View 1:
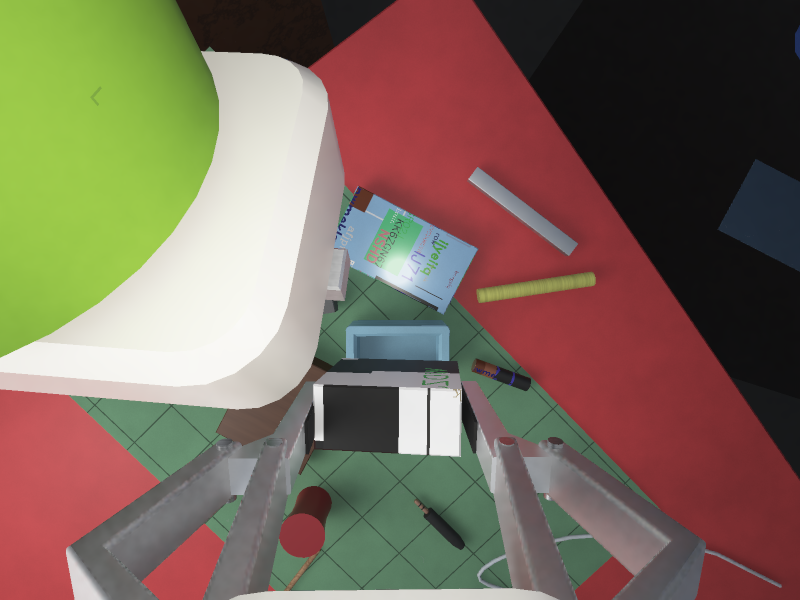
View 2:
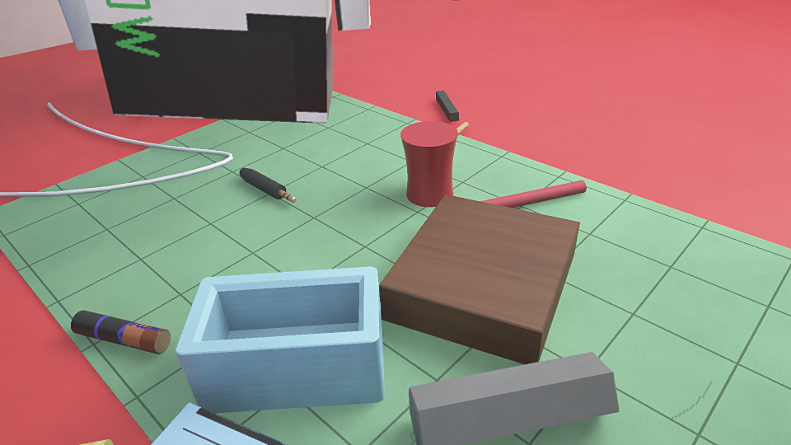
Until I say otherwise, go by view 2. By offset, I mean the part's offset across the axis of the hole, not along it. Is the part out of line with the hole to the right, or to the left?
left
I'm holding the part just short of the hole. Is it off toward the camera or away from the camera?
It's off toward the camera.
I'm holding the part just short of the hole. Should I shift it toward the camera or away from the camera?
I should shift it away from the camera.
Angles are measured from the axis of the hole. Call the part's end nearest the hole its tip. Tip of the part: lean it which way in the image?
Right
